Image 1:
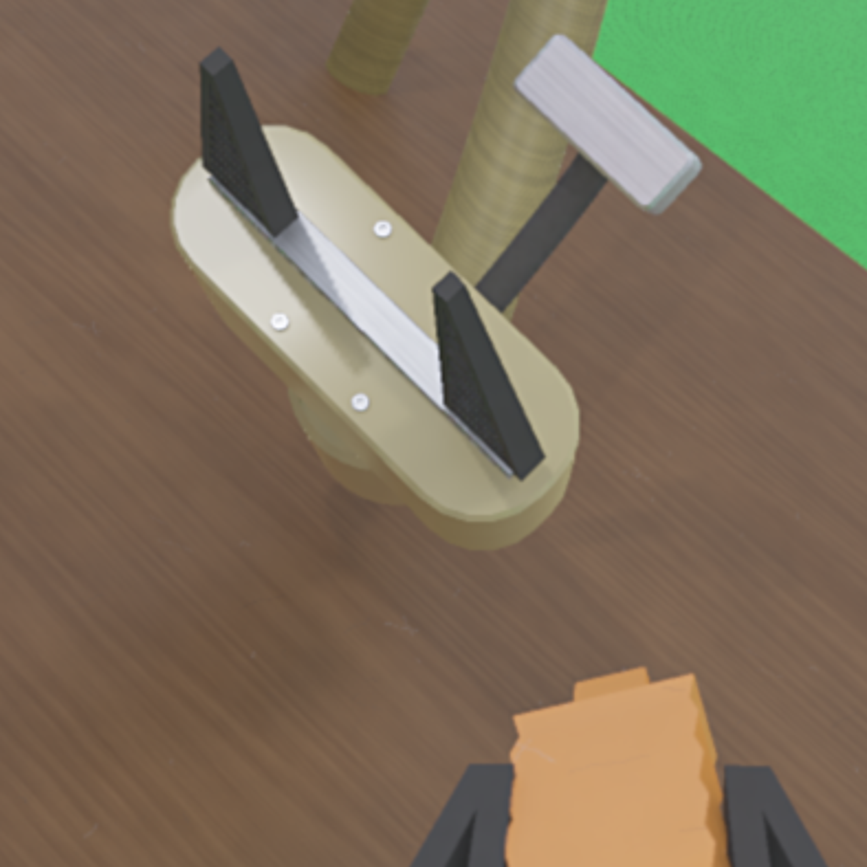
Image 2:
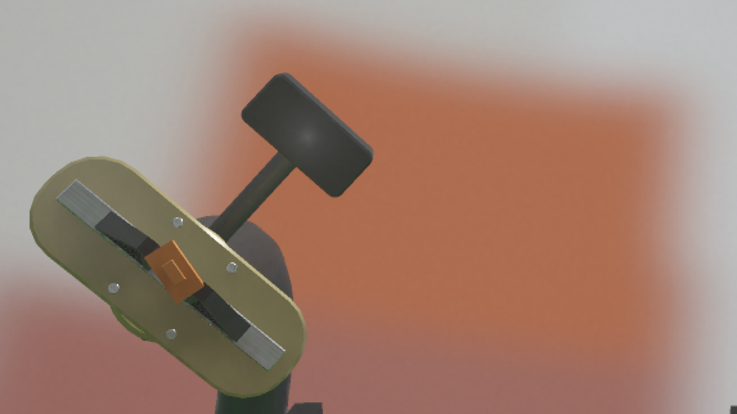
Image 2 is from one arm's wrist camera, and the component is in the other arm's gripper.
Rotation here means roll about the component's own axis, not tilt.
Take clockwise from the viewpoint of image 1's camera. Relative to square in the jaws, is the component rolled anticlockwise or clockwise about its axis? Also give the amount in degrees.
15 deg anticlockwise
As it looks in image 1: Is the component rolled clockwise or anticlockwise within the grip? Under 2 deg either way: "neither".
Anticlockwise
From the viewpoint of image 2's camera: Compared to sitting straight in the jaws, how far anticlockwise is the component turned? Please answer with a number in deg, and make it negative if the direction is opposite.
-15
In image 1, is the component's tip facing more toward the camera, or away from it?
Away
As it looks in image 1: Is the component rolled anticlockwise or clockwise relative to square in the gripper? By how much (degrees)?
15 deg anticlockwise
